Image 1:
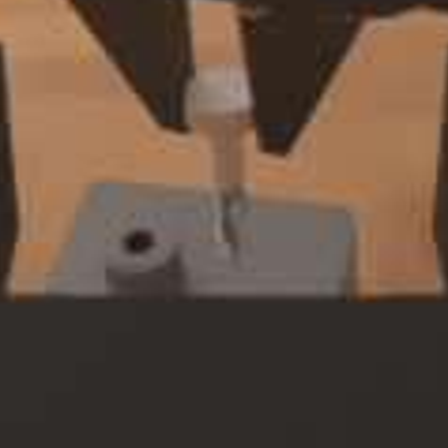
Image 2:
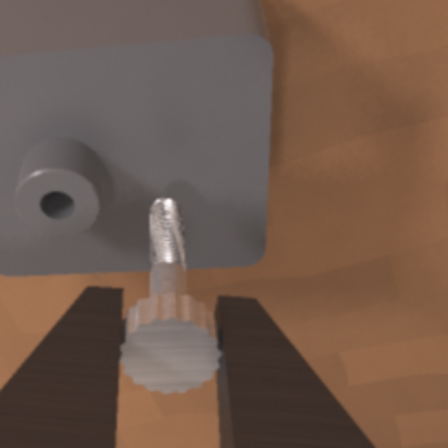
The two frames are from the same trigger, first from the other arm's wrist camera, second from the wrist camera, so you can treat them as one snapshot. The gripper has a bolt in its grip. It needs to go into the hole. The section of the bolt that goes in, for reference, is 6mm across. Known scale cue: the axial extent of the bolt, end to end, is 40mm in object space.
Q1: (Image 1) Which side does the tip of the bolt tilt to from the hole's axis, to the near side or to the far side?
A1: Near side
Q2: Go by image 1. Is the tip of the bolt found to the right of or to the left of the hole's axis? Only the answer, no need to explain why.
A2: Right
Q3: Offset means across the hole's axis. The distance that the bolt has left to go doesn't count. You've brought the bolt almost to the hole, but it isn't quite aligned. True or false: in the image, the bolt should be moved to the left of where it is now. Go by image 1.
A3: True
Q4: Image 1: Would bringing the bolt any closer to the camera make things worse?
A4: Yes
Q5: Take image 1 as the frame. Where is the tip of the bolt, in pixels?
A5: [233, 255]
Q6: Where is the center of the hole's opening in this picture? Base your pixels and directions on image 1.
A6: [138, 242]
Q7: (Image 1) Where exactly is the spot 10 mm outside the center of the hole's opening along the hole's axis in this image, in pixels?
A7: [131, 208]
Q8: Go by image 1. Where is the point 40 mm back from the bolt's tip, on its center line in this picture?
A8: [223, 90]
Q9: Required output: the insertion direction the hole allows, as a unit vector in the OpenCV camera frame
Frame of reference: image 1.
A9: [0.09, 0.74, 0.67]
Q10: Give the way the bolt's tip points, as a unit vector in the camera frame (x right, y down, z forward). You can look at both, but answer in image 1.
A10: [0.05, 0.82, 0.58]
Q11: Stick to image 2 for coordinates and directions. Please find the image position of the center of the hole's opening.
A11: [57, 205]
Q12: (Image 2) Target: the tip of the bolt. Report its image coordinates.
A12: [166, 211]
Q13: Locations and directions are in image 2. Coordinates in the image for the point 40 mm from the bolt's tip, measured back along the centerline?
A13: [169, 356]
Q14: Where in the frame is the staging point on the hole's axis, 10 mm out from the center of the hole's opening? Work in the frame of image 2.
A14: [51, 239]
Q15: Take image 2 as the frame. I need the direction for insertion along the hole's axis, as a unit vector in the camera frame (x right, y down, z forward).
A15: [0.09, -0.67, 0.74]
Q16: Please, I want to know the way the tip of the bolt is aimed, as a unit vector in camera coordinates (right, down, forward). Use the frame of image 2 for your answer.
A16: [0.09, -0.57, 0.82]
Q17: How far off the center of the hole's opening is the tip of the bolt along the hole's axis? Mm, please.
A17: 1.5 mm
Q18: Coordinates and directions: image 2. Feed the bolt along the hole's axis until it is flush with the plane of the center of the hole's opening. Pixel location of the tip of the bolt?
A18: [166, 206]
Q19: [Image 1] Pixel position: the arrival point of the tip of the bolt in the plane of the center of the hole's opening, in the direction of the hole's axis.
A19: [234, 260]
